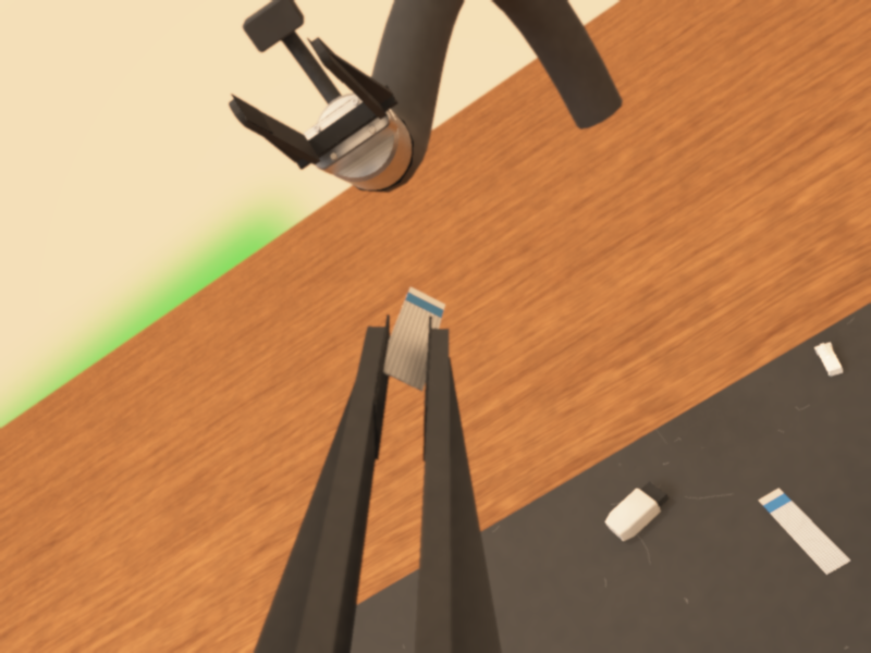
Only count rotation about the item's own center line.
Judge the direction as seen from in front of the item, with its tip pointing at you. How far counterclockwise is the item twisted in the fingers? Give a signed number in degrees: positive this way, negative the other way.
25
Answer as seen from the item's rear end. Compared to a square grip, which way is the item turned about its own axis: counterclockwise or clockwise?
Clockwise
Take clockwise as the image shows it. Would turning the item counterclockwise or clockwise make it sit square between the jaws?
Counterclockwise
